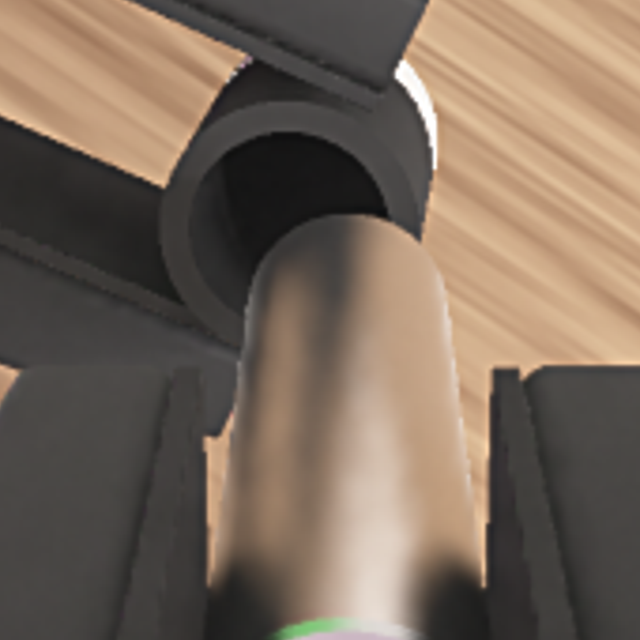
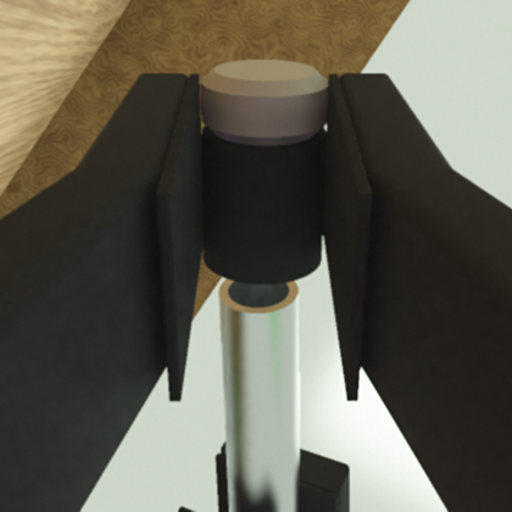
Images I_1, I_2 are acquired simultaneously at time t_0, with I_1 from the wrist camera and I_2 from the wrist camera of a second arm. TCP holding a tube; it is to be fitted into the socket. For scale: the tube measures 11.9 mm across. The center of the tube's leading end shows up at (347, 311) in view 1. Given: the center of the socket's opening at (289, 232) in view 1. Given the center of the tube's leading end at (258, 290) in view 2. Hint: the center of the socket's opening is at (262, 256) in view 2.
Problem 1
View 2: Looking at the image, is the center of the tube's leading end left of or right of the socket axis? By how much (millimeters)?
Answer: 0 mm
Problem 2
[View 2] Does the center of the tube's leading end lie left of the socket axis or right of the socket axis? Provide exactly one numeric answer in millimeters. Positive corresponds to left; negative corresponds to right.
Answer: 0
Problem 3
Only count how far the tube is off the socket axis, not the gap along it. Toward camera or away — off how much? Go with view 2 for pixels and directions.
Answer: 5 mm away from the camera.
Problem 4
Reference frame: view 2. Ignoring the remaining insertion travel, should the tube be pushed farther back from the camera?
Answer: No.
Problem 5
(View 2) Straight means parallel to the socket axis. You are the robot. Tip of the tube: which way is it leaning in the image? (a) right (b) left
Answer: b
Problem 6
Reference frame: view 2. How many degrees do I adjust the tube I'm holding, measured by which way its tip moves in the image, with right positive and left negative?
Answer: 2.0°
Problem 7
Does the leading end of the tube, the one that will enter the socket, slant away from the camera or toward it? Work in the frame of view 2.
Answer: toward
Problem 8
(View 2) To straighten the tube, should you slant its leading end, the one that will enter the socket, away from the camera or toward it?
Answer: away
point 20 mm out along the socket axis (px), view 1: (252, 330)
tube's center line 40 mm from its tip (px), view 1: (347, 584)
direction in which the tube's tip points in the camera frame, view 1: [0.02, -0.42, 0.91]
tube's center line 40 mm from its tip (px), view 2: (264, 495)
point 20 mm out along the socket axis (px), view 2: (260, 380)
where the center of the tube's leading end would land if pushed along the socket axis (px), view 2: (259, 240)
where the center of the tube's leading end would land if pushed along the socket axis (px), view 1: (357, 273)
